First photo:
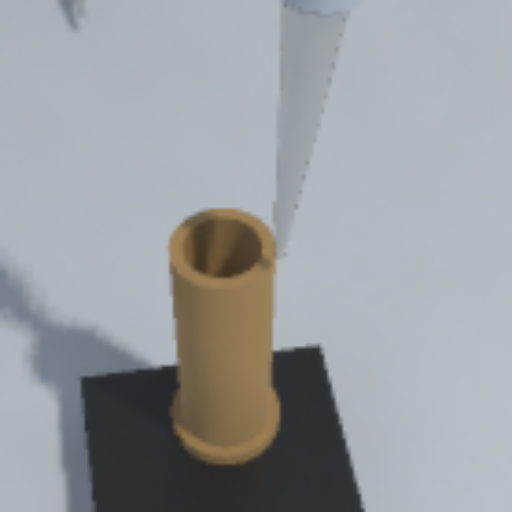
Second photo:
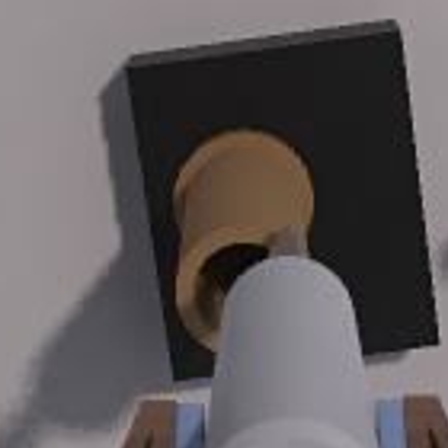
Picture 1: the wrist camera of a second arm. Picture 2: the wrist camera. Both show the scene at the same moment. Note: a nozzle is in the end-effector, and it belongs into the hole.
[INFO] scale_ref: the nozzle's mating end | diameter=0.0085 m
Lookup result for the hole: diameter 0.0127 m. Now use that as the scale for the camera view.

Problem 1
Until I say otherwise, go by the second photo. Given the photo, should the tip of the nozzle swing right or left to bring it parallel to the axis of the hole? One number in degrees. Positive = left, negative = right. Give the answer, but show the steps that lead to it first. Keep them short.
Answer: Tip at (286, 232)
50 mm back along its center line: (288, 325)
If it were straight, that would be at (299, 362)
The difference has a component of 9.6 px left
At about 10.54 px/mm, that's 9.6 / 10.54 = 0.9 mm
Its tail end leans asin(0.9 / 50) = 1° that way, so its tip points right
=> 1
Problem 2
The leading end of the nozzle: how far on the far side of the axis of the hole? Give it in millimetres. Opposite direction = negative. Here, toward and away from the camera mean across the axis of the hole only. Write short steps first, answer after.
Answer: The second photo: tip at (286, 232), hole at (244, 291)
The first photo: tip at (278, 256), hole at (222, 247)
Let g be the gap along the axis, d the offset away from the second photo's camera, and s the offset to the right in the second photo
s ≈ 5.6 mm
In the second photo it looks -7.2 mm out along the axis: 0.28 g + 0.96 d - 0.04 s = -7.2
In the first photo it looks -1.5 mm out along the axis: 0.66 g - 0.04 d - 0.75 s = -1.5
Solving: g = 3.6 mm, d = -8.3 mm
=> -8.3
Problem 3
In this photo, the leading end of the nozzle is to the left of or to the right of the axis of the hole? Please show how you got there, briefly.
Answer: Tip at (286, 232), hole at (244, 291)
Gap along the axis ≈ 3.6 mm
Pushed straight in, it lands at (285, 224)
Its miss has a component of 45.1 px right
Scale that way ≈ 8.04 px/mm
Offset = 45.1 / 8.04 = 5.6 mm
=> Right
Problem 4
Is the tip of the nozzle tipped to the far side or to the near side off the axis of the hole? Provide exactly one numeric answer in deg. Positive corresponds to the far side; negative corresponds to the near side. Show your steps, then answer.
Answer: Tip at (286, 232)
50 mm back along its center line: (288, 325)
If it were straight, that would be at (299, 362)
The difference has a component of 36.4 px to the near side
At about 10.12 px/mm, that's 36.4 / 10.12 = 3.6 mm
Its tail end leans asin(3.6 / 50) = 4° that way, so its tip points to the far side
=> 4
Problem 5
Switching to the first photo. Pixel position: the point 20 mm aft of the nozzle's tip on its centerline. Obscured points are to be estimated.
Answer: (293, 159)
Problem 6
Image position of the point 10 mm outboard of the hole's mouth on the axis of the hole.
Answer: (221, 203)
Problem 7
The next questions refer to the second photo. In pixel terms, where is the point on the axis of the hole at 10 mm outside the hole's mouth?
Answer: (244, 315)
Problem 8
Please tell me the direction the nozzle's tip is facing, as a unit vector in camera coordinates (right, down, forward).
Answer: [-0.01, -0.11, 0.99]
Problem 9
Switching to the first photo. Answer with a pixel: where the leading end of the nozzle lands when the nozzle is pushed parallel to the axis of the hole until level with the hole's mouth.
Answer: (278, 271)
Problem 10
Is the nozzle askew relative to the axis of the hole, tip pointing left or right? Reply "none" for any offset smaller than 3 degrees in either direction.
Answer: Left
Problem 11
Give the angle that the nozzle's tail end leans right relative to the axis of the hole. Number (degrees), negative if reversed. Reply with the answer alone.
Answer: 4
